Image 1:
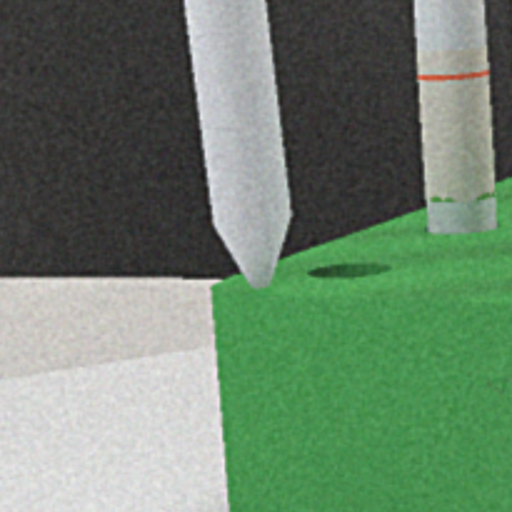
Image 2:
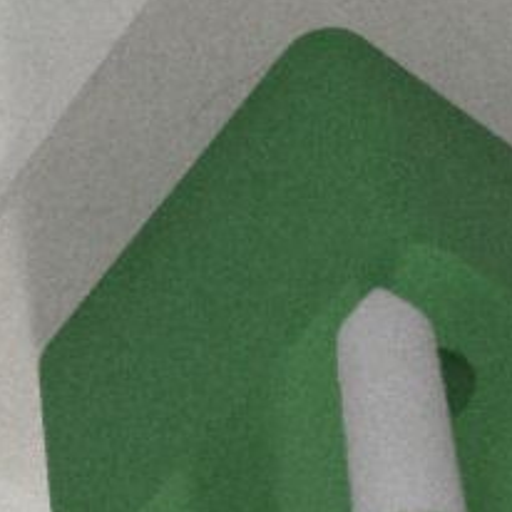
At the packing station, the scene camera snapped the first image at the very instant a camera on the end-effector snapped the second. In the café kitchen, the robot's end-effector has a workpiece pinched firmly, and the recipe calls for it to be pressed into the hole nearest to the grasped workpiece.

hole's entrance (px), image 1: (349, 270)
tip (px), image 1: (260, 285)
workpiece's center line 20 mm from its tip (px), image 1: (239, 118)
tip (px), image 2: (378, 298)
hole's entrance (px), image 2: (426, 389)
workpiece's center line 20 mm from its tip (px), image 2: (395, 417)
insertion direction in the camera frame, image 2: [-0.12, -0.69, 0.72]
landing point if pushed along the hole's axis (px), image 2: (378, 297)
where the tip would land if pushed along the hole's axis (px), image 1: (261, 287)

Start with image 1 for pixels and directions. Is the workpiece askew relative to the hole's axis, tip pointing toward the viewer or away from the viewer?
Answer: away

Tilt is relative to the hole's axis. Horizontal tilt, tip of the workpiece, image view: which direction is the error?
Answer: Right

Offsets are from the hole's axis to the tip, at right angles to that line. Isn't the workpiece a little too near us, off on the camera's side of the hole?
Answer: Yes

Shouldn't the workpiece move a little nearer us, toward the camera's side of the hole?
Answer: No
